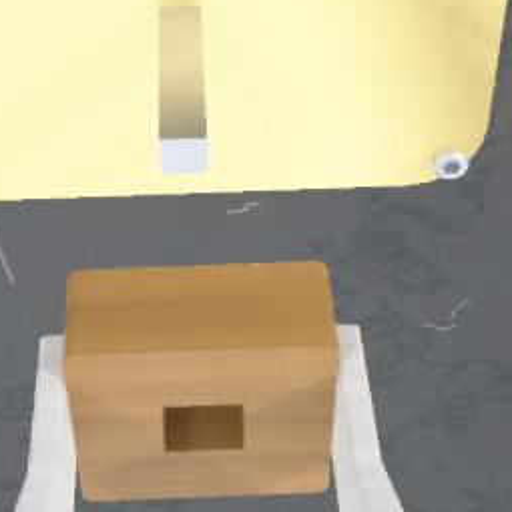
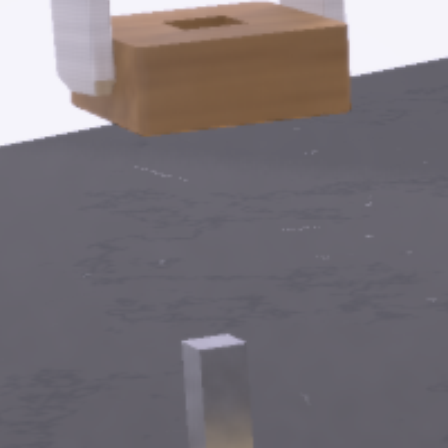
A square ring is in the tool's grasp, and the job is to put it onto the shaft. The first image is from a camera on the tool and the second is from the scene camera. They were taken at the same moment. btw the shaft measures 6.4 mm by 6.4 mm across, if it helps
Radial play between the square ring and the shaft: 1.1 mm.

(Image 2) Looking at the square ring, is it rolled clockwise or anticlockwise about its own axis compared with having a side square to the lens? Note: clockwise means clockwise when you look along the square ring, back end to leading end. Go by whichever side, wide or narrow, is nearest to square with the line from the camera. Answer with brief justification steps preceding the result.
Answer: Across its leading end, its midline runs from x=103, y=120 to x=309, y=96
Square to the camera, that would run from x=97, y=114 to x=319, y=102
So it's rolled about 21° anticlockwise
Final answer: Anticlockwise
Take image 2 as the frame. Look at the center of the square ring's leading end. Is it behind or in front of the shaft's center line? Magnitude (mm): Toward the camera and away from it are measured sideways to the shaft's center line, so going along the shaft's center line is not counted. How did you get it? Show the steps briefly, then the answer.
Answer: Image 2: leading end at x=208, y=108, shaft at x=213, y=341
Image 1: leading end at x=200, y=342, shaft at x=183, y=156
Let g be the gap along the axis, d the offset away from image 2's camera, and s the offset to the right in image 2
s ≈ 1.2 mm
In image 2 it looks 29.2 mm out along the axis: 0.98 g + 0.22 d = 29.2
In image 1 it looks 20.8 mm out along the axis: 0.7 g - 0.67 d + 0.24 s = 20.8
Solving: g = 29.7 mm, d = 0.4 mm
Final answer: 0.4 mm behind
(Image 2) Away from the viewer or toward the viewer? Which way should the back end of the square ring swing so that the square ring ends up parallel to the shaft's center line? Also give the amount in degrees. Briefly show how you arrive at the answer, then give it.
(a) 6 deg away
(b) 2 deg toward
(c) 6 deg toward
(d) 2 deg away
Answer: If it were straight, the square ring would be seen about 82° from end-on
It's seen about 80° from end-on
Its back end leans 82 - 80 = 2° toward the viewer, so its leading end points away from the viewer
Final answer: d
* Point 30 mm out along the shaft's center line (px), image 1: x=188, y=344
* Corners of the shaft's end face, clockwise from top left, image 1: x=158, y=139, x=207, y=137, x=208, y=172, x=160, y=174
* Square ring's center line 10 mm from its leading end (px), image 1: x=203, y=422
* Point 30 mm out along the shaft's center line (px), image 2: x=198, y=107
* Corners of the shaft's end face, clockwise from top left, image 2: x=181, y=340, x=228, y=334, x=246, y=342, x=199, y=349
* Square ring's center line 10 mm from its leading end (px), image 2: x=204, y=28
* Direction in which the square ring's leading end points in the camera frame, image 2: [0.05, 0.96, 0.26]
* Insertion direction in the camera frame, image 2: [0.07, 0.97, 0.22]
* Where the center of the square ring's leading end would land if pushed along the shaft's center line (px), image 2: x=223, y=340
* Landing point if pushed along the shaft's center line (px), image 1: x=193, y=155
